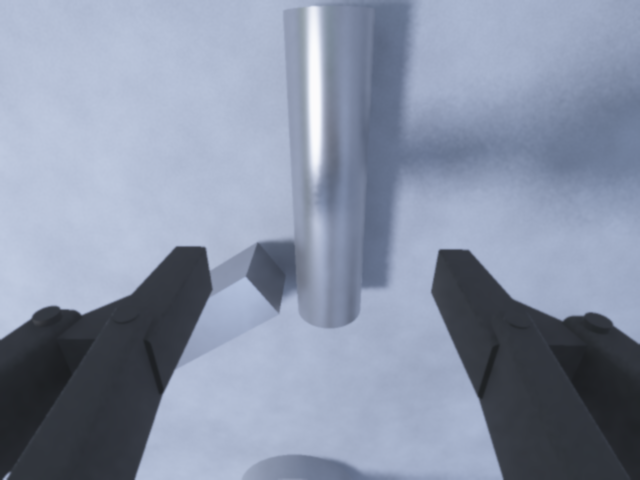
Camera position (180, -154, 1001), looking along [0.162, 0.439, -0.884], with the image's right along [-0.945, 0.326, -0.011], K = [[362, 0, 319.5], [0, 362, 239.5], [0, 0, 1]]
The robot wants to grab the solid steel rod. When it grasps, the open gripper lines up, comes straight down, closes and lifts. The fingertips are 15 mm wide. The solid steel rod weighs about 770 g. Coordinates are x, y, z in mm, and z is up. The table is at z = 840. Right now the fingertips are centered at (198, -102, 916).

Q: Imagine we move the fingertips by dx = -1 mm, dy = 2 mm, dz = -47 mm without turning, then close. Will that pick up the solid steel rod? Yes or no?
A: No

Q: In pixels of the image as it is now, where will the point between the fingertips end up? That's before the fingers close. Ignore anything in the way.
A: (326, 210)

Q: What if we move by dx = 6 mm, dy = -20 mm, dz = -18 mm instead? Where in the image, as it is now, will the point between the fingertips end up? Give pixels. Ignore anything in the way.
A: (280, 191)

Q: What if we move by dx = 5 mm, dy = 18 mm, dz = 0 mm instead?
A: (326, 321)

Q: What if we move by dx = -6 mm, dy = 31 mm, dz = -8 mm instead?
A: (369, 328)

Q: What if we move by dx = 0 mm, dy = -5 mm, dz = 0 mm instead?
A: (316, 256)
